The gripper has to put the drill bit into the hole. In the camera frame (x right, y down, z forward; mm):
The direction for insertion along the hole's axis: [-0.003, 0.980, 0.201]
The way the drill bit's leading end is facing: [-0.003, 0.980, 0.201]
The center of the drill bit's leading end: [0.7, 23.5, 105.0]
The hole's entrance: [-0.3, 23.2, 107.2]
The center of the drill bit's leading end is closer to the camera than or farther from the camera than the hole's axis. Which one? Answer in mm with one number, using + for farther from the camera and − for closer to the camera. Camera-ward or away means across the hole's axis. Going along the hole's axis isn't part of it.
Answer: -2.2
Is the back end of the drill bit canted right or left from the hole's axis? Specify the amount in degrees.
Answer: 0°
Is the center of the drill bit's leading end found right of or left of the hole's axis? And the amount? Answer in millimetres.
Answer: right, 1.1 mm
